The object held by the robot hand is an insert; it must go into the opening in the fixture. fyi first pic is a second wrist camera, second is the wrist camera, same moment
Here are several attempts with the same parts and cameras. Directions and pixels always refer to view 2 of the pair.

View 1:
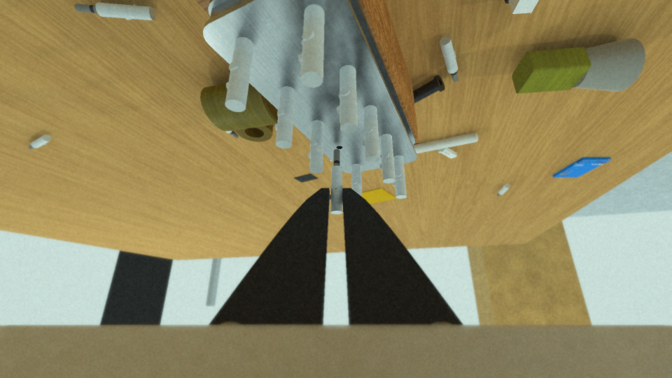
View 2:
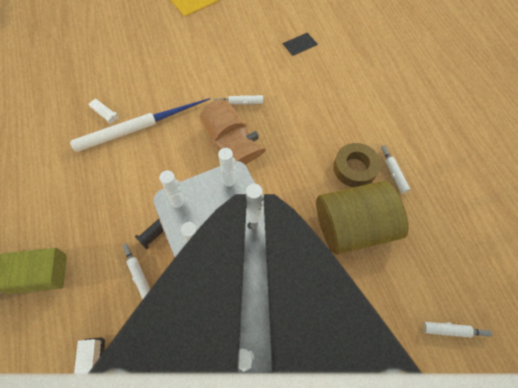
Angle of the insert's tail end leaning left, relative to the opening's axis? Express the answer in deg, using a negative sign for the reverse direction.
0
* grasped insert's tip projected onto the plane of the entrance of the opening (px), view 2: x=254, y=227

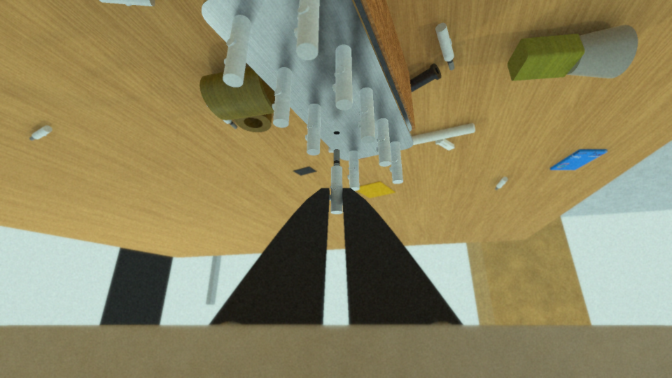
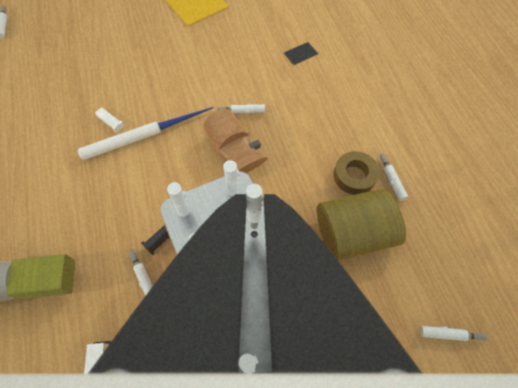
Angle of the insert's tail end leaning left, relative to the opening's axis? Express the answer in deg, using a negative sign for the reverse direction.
0
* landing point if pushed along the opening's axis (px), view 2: x=254, y=234

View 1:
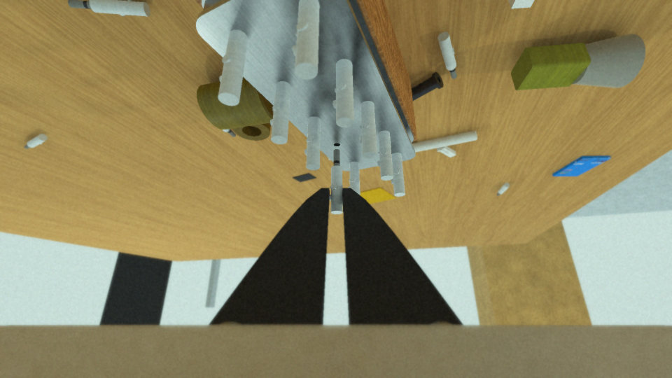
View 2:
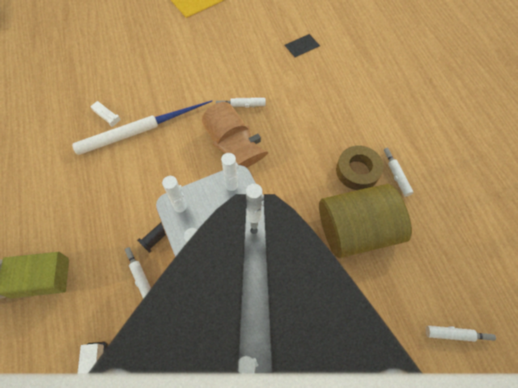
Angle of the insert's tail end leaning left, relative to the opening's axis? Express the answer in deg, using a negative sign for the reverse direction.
0
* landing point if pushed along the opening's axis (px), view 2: x=254, y=228

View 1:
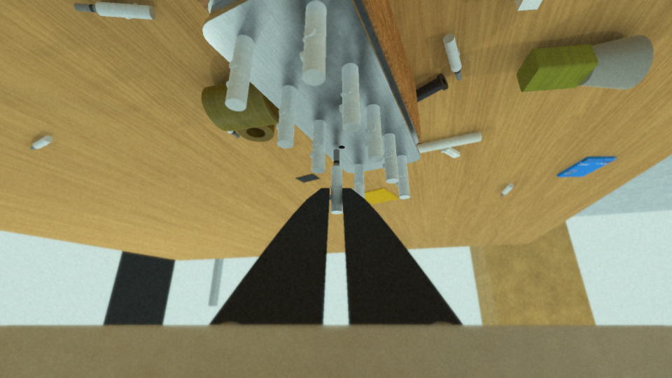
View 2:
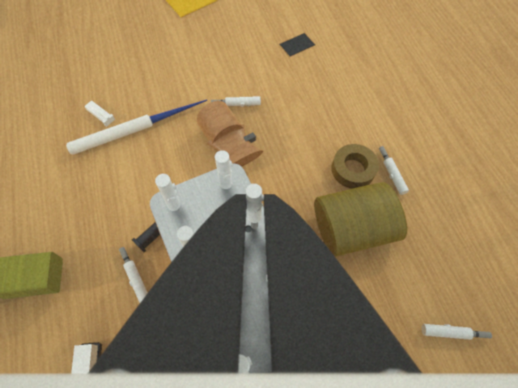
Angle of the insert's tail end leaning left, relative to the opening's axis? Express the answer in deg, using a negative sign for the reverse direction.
0
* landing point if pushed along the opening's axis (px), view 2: x=254, y=226

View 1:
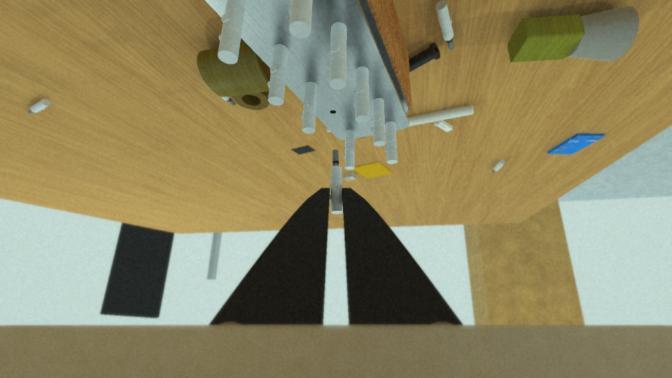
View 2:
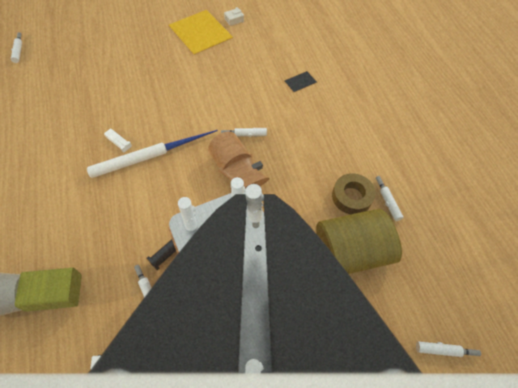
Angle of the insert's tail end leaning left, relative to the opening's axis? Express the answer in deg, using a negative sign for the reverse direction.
2
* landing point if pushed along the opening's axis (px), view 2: x=254, y=244
